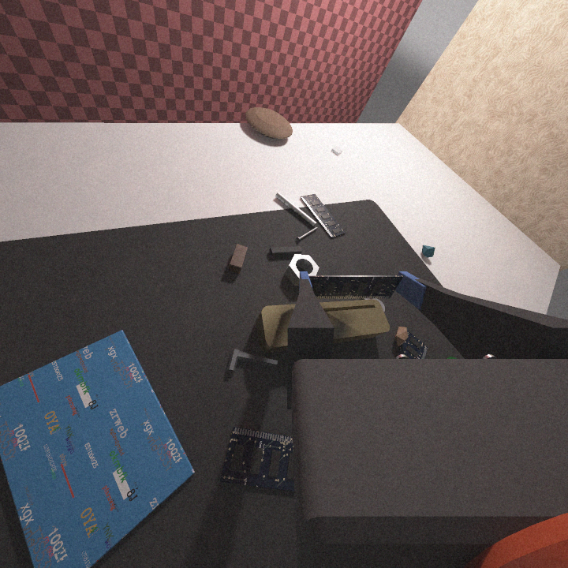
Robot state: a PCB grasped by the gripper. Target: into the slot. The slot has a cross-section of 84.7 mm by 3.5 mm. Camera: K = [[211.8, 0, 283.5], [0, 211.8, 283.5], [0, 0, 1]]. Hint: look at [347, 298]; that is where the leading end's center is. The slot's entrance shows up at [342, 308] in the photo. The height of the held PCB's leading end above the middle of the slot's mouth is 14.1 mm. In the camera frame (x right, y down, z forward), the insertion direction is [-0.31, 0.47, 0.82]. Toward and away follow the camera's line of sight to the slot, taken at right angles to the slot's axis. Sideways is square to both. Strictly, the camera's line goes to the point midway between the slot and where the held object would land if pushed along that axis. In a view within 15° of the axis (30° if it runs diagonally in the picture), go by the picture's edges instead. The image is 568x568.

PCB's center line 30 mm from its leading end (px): [355, 277]
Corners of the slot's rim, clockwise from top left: [306, 309], [374, 304], [375, 307], [306, 313]
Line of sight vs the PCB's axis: 41°
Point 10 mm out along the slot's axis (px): [348, 304]
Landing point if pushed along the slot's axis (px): [340, 303]
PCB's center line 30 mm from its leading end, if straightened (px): [366, 283]
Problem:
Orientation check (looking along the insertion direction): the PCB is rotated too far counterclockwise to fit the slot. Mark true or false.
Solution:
False
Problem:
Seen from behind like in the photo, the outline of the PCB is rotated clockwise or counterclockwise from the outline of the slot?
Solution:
clockwise
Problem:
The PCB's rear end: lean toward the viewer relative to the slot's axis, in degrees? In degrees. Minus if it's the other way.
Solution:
8
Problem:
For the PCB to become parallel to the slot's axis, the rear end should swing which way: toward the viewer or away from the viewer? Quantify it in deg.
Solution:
Away, 8°
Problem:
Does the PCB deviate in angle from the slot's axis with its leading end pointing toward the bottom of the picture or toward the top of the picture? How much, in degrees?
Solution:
Down, 20°
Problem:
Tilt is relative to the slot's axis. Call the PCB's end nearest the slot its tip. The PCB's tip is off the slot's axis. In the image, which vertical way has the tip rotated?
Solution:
Down
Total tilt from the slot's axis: 21°
